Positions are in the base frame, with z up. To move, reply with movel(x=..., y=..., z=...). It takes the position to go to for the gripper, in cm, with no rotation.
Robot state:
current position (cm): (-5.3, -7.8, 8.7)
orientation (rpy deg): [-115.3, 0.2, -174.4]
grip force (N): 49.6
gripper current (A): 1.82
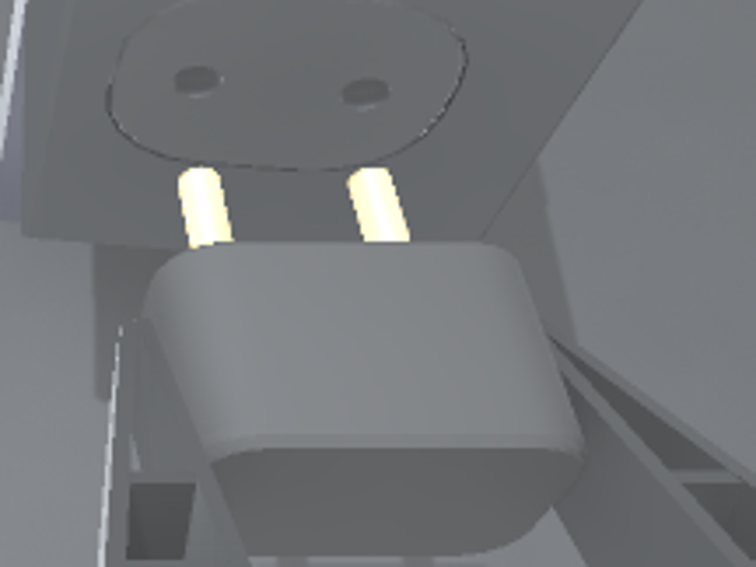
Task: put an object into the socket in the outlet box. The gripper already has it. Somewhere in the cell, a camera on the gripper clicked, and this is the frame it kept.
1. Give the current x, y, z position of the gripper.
(-5.3, -7.8, 8.7)
